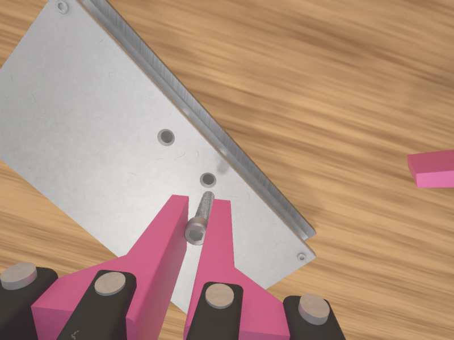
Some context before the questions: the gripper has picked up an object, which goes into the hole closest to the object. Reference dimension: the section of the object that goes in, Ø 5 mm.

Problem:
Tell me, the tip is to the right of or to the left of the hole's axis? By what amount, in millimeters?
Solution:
2.3 mm right
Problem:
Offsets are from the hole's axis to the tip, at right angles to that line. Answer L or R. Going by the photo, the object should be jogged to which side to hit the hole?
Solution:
L
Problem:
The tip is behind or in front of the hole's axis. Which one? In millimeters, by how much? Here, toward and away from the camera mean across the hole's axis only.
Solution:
1.3 mm behind
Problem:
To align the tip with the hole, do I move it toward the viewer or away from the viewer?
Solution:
toward
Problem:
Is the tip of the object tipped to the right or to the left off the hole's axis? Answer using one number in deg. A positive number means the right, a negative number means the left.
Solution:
1
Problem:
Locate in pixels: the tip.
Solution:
(208, 196)
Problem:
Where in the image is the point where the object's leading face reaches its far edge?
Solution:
(207, 201)
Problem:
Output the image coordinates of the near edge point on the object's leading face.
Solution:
(210, 191)
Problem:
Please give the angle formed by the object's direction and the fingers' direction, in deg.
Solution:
2
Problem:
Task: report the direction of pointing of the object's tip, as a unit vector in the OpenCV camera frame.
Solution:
[0.06, -0.30, 0.95]
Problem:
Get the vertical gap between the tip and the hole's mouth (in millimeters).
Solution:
12.4
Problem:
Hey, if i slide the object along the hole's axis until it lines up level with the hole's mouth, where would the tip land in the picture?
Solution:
(212, 184)
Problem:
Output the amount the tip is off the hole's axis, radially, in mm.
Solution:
2.6
